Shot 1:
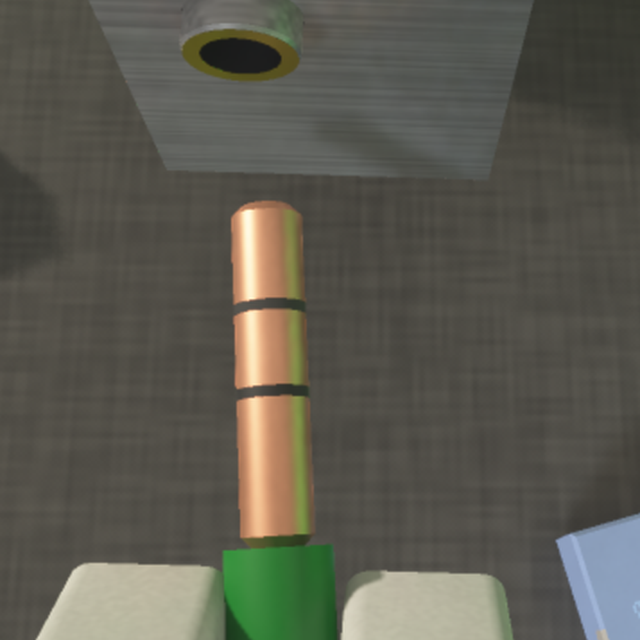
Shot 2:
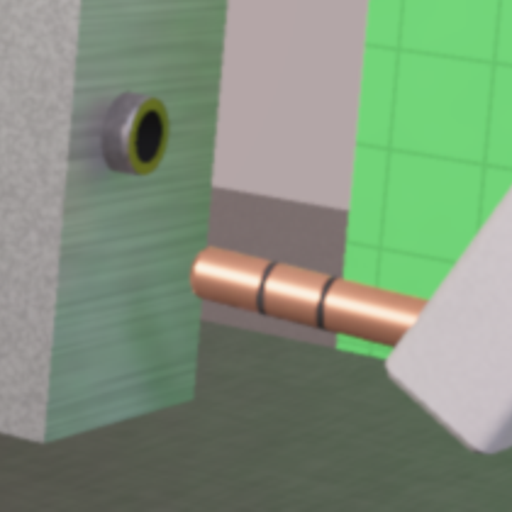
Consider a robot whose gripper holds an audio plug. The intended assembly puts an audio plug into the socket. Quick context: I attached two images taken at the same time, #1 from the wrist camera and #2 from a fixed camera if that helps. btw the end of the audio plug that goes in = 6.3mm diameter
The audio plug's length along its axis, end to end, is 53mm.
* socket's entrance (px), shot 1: (240, 56)
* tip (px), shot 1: (266, 207)
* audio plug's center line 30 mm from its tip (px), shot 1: (278, 547)
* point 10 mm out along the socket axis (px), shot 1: (232, 172)
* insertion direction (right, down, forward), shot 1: [0.03, -0.96, 0.29]
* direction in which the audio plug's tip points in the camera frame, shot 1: [-0.06, -0.97, 0.23]
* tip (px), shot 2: (198, 270)
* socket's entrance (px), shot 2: (148, 136)
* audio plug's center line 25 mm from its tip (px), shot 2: (395, 320)
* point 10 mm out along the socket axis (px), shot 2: (221, 149)
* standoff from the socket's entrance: 8 mm
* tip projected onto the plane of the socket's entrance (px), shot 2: (143, 259)
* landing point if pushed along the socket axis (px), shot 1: (271, 129)

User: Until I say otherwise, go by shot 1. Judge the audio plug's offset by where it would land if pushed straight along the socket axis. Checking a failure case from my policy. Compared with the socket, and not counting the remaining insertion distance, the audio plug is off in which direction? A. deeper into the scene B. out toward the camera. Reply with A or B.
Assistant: A

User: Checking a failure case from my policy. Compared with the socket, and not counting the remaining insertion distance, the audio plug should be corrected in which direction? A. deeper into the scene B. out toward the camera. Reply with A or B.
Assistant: B

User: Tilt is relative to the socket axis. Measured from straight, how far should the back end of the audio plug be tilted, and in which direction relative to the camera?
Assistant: 3°, toward the camera

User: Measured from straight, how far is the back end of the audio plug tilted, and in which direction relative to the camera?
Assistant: 3°, away from the camera

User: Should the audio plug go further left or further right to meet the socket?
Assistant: left

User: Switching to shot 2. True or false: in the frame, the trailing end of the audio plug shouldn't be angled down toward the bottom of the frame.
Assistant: True

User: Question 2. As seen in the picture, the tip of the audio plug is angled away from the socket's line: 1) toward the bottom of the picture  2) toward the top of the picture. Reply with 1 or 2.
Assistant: 2
